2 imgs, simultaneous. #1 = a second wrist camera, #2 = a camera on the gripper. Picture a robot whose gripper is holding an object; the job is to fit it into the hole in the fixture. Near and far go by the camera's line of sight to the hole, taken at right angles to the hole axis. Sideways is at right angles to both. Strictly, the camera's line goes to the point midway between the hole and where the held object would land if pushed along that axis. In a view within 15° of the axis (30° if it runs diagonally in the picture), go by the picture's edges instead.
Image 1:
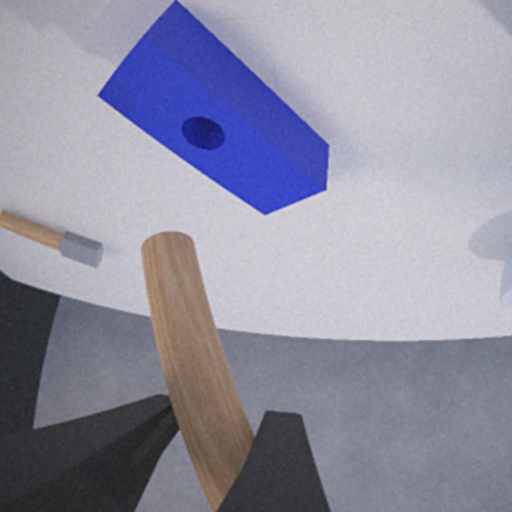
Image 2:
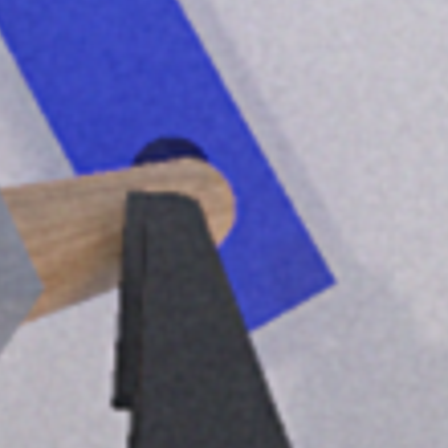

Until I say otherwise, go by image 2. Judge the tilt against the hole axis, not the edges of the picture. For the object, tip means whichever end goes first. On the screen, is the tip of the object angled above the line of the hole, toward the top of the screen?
No
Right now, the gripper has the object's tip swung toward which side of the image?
Right
